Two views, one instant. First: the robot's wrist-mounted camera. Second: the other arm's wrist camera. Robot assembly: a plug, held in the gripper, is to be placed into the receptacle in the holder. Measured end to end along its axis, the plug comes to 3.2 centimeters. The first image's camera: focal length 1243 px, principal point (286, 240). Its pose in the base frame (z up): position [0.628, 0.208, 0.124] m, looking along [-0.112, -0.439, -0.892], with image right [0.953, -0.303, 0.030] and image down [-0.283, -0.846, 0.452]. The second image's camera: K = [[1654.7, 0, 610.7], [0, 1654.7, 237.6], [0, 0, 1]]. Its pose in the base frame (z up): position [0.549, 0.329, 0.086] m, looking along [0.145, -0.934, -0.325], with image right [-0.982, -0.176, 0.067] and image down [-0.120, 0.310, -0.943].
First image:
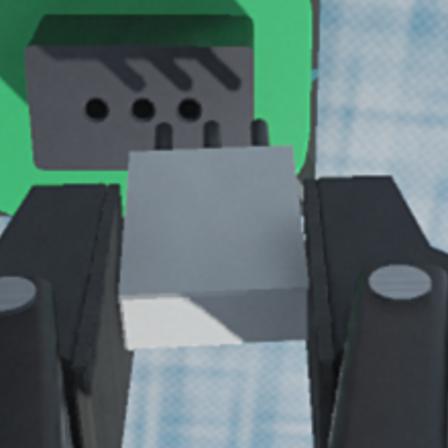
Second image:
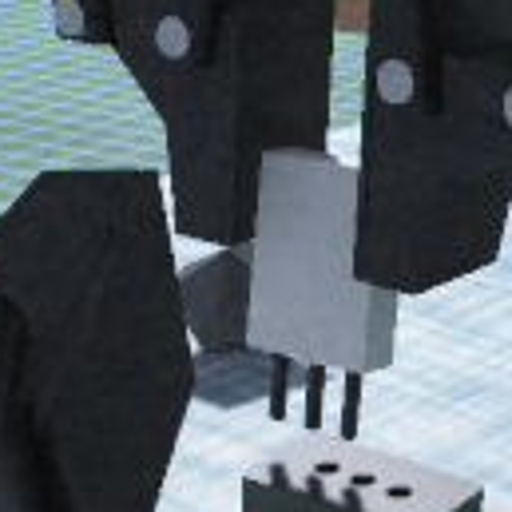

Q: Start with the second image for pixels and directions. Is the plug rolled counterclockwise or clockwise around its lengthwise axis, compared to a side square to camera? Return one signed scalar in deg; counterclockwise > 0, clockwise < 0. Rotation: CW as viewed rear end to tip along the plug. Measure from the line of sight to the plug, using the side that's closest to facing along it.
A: -34.4

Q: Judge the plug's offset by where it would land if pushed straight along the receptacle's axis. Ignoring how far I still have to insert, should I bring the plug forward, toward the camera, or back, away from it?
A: I should bring it forward.

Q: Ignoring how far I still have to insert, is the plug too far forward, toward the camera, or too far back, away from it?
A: It's too far back.

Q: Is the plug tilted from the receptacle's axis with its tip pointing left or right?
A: Left

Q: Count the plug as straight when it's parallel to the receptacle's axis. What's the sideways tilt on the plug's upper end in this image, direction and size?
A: Right, 4.4°

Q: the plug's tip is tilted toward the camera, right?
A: yes

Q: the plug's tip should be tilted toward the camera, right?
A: no

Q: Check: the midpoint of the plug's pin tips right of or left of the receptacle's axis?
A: Left

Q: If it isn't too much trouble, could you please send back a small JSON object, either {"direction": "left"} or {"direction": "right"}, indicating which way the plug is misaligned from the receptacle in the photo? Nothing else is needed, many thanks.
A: {"direction": "left"}
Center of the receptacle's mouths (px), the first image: (142, 109)
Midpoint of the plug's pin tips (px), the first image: (211, 128)
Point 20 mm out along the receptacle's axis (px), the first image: (126, 185)
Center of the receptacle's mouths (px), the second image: (362, 479)
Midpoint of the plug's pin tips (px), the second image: (311, 427)
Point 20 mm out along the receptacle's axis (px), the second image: (366, 318)
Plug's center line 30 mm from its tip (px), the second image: (335, 173)
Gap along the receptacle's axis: 0.4 cm
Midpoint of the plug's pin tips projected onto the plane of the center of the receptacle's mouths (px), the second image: (311, 460)
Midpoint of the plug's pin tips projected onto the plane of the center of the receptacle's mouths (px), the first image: (212, 113)

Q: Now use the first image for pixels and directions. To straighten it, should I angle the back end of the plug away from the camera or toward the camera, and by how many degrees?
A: Toward the camera, 9.5 degrees

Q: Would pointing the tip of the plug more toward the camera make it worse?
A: Yes
